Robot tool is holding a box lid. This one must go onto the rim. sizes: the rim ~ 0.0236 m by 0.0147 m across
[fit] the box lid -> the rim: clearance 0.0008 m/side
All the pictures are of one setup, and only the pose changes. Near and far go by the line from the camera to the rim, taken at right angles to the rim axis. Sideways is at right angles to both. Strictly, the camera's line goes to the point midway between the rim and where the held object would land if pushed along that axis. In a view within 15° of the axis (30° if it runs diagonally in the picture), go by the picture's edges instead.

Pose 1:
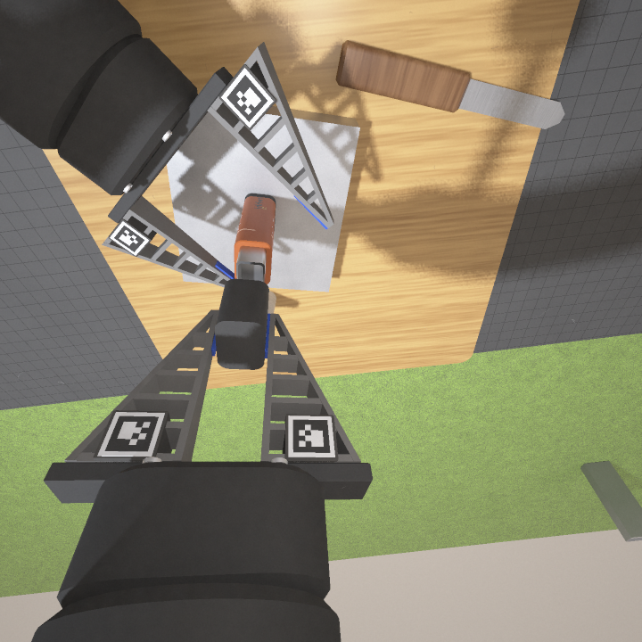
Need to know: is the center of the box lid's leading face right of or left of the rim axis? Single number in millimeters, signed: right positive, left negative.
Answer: 0.0
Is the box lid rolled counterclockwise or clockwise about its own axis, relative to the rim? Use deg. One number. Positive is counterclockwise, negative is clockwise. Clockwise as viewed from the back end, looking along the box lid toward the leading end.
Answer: 0
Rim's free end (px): (250, 280)
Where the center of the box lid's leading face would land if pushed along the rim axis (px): (250, 280)
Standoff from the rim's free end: 19.8 mm

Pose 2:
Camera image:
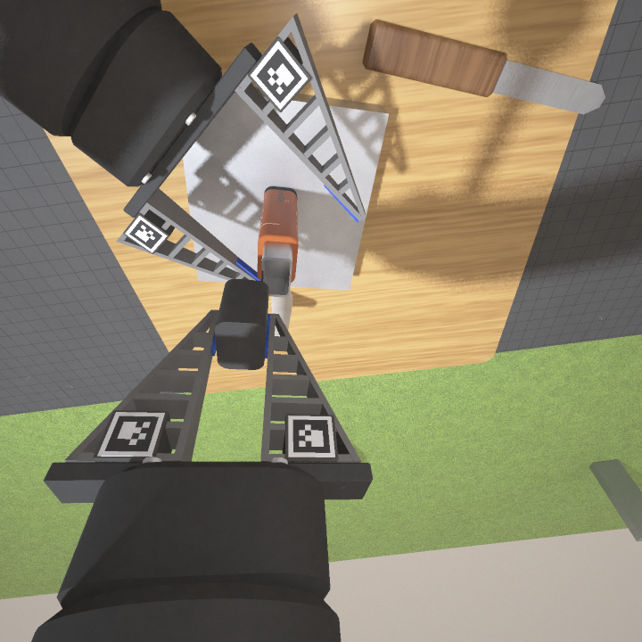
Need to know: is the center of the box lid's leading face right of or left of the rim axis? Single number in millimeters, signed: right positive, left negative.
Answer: -13.0
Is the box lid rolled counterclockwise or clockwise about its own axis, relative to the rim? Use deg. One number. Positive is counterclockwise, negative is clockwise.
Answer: -1
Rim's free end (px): (276, 278)
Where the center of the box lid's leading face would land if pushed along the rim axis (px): (248, 293)
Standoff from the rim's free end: 8.5 mm

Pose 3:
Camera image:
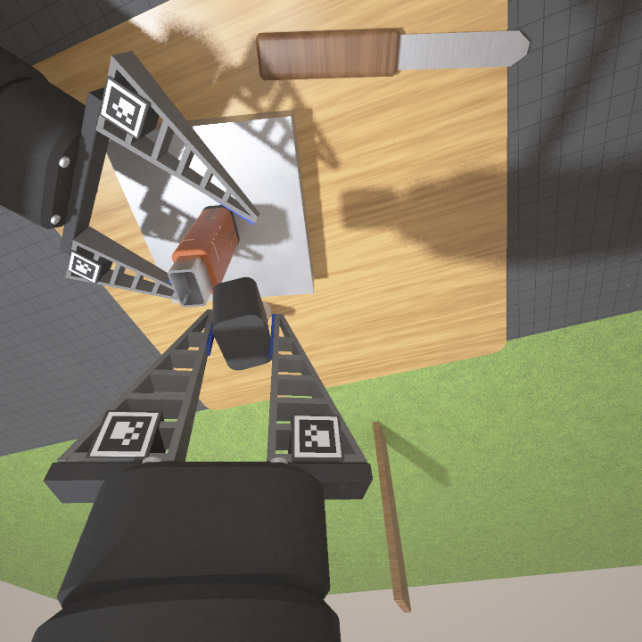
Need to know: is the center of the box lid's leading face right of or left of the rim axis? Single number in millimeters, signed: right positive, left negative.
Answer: +27.1
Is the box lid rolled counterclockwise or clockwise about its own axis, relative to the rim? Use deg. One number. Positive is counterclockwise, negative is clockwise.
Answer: +3
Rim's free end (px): (187, 289)
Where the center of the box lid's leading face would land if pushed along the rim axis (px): (246, 286)
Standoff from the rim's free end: 16.1 mm

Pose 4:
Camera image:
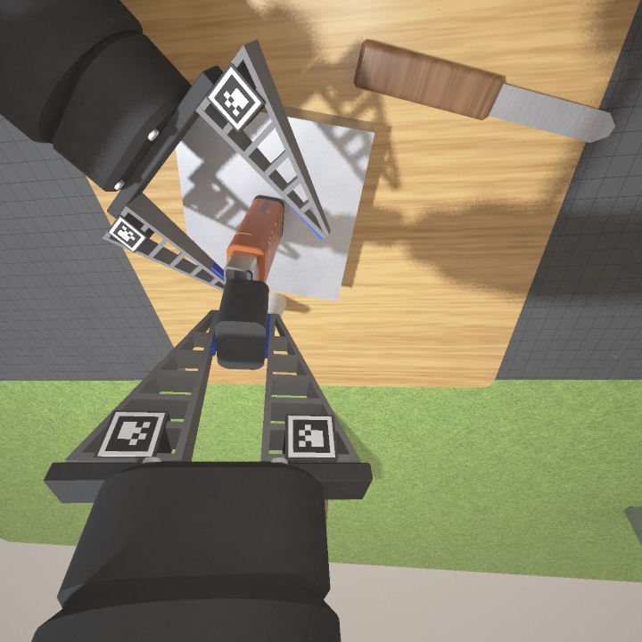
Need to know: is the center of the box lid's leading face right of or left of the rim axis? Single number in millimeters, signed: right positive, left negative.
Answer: +7.1
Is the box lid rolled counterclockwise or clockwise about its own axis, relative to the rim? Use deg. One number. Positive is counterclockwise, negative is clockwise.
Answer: 0
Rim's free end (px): (238, 286)
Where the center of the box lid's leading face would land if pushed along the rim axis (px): (252, 289)
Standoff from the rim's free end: 11.9 mm

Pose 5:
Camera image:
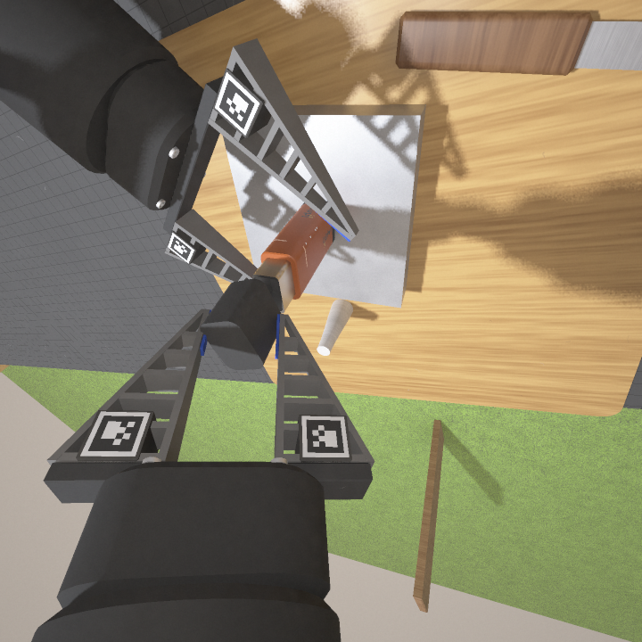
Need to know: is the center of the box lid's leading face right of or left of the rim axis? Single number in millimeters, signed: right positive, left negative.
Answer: -1.9
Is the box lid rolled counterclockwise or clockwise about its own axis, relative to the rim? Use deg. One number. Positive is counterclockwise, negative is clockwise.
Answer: +16
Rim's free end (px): (268, 294)
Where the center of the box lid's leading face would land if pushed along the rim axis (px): (264, 293)
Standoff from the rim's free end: 8.8 mm

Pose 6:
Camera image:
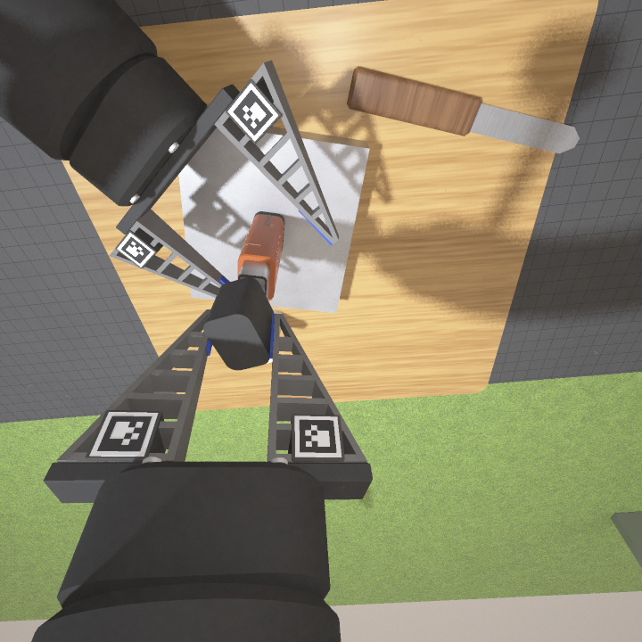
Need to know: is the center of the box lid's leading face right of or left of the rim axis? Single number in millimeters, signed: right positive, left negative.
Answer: -0.4
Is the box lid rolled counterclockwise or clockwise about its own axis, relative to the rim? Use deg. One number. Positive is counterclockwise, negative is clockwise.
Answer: +25
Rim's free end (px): (252, 294)
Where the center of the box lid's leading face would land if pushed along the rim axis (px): (252, 291)
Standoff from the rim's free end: 12.4 mm

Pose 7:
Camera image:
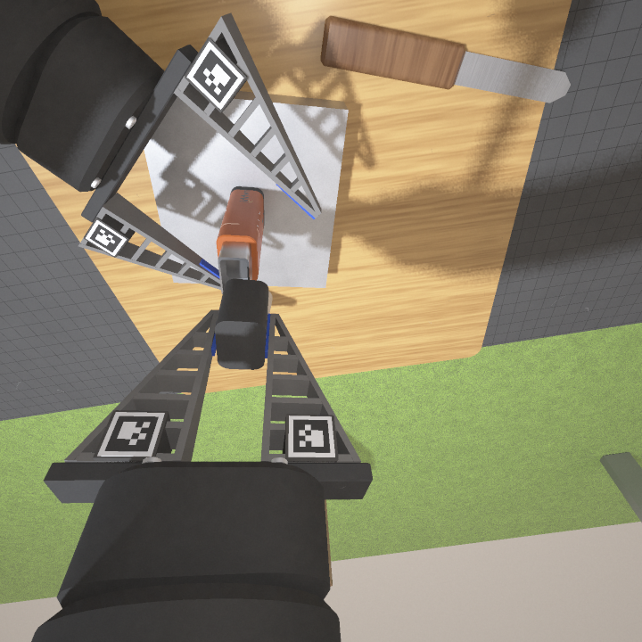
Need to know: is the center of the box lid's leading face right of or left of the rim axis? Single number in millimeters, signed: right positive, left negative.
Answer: +8.0
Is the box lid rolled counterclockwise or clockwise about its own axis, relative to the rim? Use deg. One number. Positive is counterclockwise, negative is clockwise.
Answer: -3
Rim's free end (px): (234, 277)
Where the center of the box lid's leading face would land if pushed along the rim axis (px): (248, 290)
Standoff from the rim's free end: 11.0 mm

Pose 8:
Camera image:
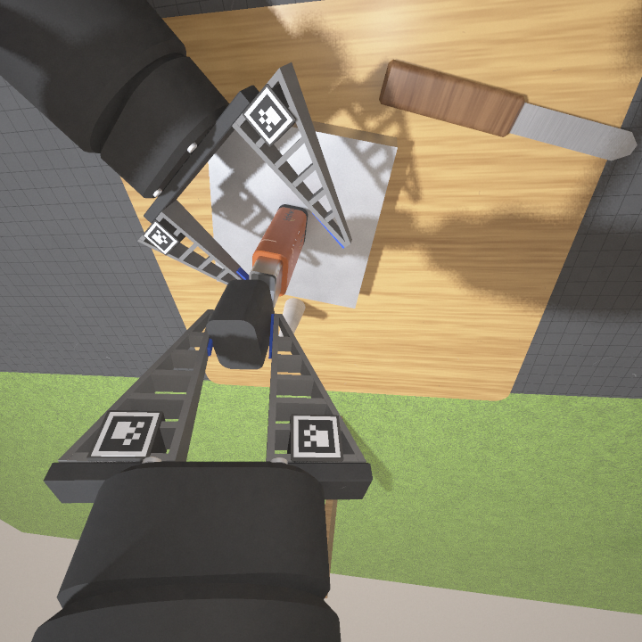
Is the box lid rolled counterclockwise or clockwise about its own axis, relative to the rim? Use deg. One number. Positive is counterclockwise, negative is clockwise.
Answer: +12
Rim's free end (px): (262, 290)
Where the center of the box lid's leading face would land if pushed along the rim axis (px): (262, 282)
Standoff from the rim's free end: 18.9 mm
